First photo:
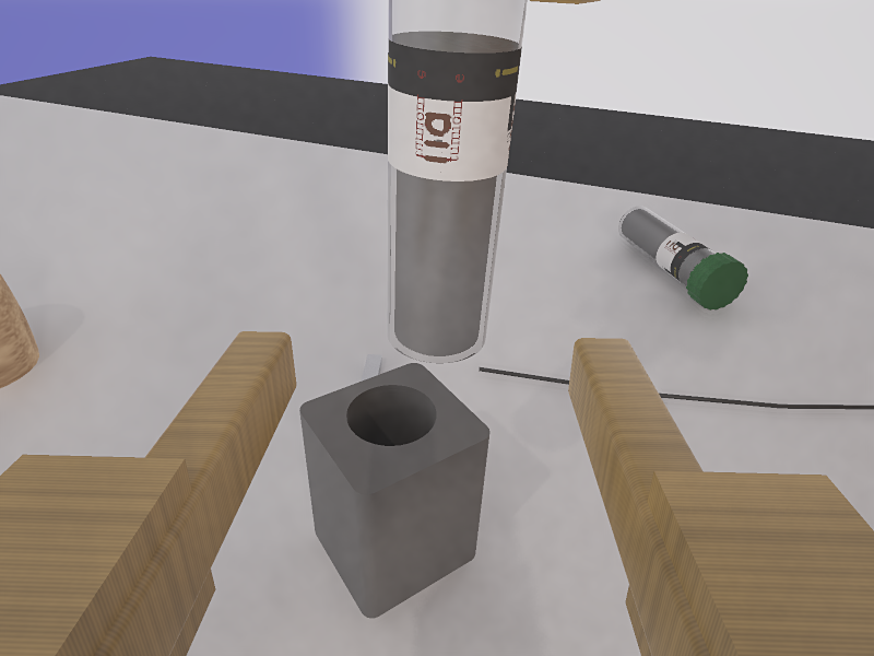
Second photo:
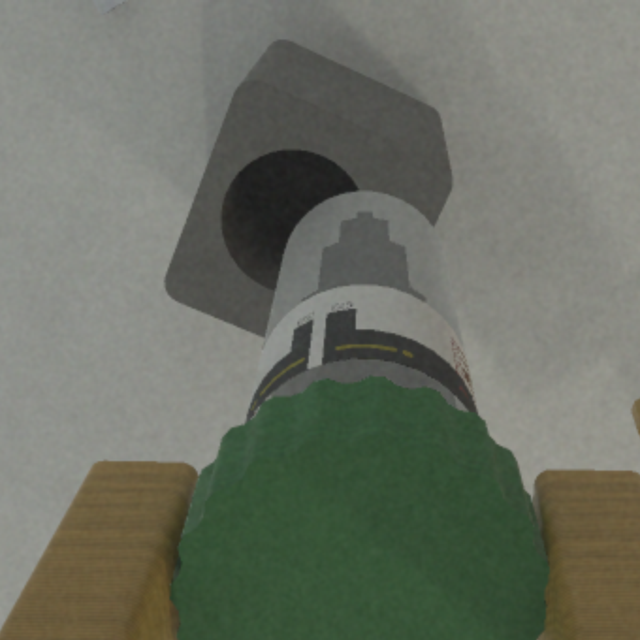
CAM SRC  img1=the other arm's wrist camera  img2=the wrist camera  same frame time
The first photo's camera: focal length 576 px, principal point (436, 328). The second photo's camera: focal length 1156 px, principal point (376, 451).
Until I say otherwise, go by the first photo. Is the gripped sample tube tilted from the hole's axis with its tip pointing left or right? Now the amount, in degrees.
Left, 1°
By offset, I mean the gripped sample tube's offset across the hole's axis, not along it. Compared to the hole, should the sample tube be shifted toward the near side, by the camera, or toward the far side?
Toward the far side, 6.8 mm.
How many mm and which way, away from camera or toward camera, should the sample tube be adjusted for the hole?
6.8 mm away from the camera.
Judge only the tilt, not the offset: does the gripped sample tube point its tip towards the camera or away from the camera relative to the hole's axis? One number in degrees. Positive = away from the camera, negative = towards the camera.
+1
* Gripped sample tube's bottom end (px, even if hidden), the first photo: (436, 335)
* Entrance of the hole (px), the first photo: (391, 413)
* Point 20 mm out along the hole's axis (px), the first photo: (391, 364)
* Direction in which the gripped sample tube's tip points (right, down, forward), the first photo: [-0.05, 0.83, 0.56]
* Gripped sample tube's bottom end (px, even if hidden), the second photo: (364, 271)
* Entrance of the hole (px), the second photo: (294, 223)
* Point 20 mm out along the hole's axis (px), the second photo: (285, 253)
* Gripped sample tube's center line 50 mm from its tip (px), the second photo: (363, 387)
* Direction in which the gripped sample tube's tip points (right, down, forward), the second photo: [-0.01, -0.44, 0.90]
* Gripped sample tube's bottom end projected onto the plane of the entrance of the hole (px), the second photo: (368, 216)
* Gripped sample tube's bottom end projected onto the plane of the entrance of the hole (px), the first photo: (432, 428)
